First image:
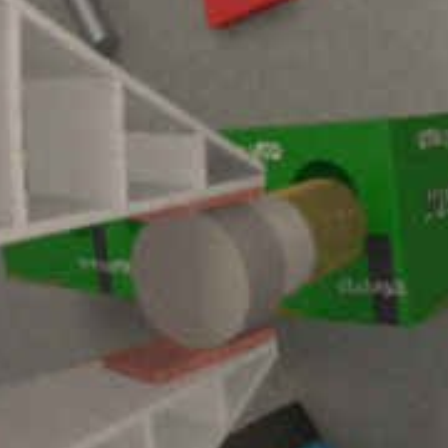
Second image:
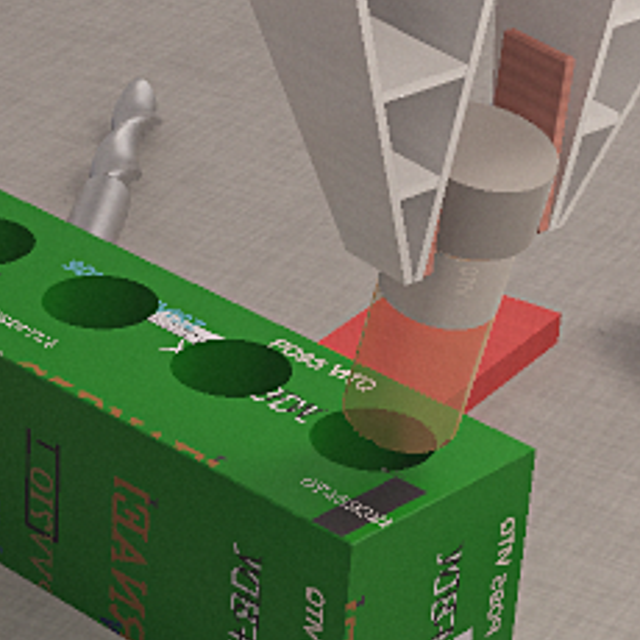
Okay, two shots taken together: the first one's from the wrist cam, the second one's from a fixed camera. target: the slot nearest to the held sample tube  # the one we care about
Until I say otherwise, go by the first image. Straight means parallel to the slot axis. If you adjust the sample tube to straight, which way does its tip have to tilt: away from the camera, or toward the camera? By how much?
Toward the camera, 13 degrees

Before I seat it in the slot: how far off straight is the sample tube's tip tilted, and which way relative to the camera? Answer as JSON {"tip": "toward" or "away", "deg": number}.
{"tip": "away", "deg": 13}

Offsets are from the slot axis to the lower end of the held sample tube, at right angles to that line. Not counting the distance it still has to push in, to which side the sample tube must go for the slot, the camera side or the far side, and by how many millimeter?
To the far side, 5.6 mm.

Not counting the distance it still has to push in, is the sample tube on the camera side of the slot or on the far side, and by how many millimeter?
On the camera side, 5.6 mm.

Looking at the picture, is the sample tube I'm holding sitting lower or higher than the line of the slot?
lower

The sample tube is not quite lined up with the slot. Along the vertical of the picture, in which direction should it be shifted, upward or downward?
Upward

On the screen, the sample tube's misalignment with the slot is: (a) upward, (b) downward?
(b) downward

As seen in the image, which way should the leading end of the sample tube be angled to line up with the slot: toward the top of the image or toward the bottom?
bottom
